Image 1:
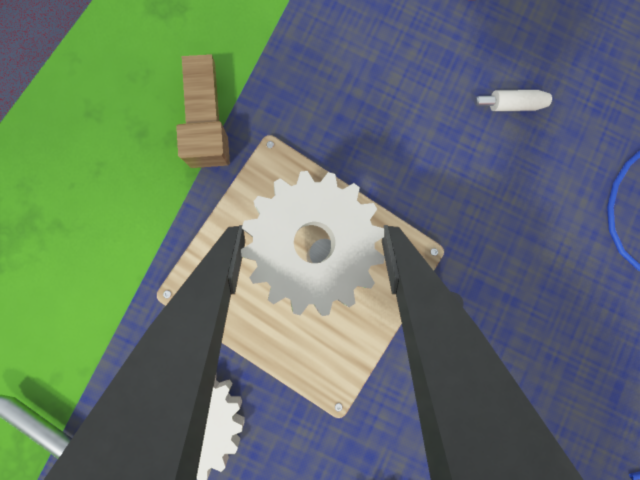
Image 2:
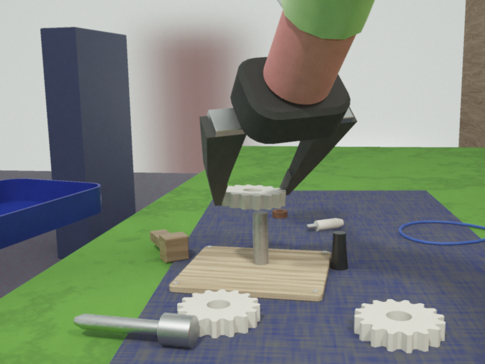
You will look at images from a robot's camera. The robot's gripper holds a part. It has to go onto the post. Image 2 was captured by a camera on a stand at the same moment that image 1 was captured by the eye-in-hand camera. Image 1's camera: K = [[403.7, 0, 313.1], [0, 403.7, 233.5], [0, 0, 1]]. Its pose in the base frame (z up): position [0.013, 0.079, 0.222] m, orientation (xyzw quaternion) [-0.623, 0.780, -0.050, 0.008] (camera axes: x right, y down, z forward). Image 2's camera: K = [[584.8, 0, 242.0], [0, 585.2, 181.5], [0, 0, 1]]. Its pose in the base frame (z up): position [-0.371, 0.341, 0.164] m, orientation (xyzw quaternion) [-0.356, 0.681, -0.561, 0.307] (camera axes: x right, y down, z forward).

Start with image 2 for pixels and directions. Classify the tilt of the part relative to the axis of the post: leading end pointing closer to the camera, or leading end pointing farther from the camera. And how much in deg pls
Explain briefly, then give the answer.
If it were straight, the part would be seen about 77° from end-on
It's seen about 79° from end-on
Its tail end leans 79 - 77 = 2° farther from the camera, so its leading end points closer to the camera
Answer: 2° closer
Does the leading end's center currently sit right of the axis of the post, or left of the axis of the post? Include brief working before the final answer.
Leading end at x=252, y=203, post at x=260, y=212
Gap along the axis ≈ 7.7 mm
Pushed straight on, it lands at x=252, y=212
Its miss has a component of 8.0 px left
Scale that way ≈ 1.19 px/mm
Offset = 8.0 / 1.19 = 6.7 mm
Answer: left
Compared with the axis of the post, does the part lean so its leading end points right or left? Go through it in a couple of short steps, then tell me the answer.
Leading end at x=252, y=203
10 mm back along its center line: x=252, y=191
If it were straight, that would be at x=251, y=191
The difference has a component of 0.6 px right
At about 1.2 px/mm, that's 0.6 / 1.2 = 0.5 mm
Its tail end leans asin(0.5 / 10) = 3° that way, so its leading end points left
Answer: left
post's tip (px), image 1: x=324, y=253
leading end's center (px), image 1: x=311, y=244
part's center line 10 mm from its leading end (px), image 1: x=314, y=242
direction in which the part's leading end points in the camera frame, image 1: [-0.10, 0.10, 0.99]
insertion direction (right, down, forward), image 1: [-0.05, 0.09, 0.99]
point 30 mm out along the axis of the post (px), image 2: x=259, y=177
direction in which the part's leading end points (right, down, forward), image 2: [-0.03, 0.99, 0.15]
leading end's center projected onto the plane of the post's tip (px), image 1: x=310, y=245
